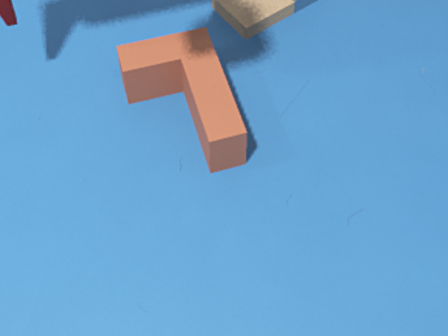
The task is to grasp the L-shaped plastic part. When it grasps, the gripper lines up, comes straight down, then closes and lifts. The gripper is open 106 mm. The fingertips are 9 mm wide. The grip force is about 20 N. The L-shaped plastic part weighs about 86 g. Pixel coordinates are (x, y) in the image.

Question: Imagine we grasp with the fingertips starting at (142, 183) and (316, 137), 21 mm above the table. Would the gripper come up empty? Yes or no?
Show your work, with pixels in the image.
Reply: Way in: clear.
Between the pads: nothing. They close 3 mm to the side of it.
Answer: Yes
